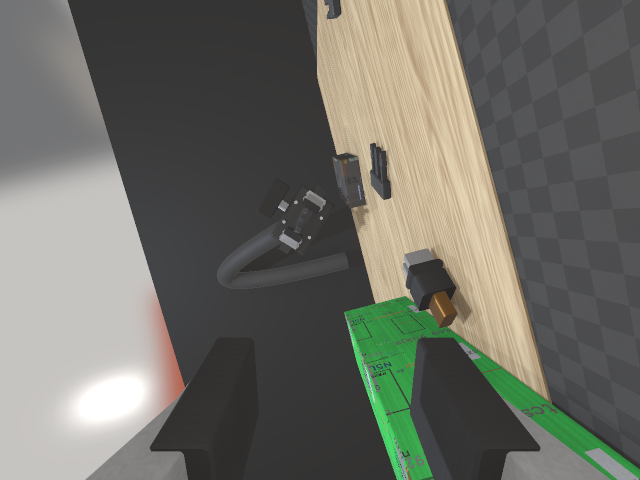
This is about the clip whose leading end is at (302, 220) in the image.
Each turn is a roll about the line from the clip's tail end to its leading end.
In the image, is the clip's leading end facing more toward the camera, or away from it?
toward
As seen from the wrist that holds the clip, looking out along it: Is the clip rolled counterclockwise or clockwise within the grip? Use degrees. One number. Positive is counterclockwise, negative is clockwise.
-11
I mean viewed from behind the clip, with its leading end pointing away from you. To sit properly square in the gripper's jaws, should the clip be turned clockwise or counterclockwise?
counterclockwise
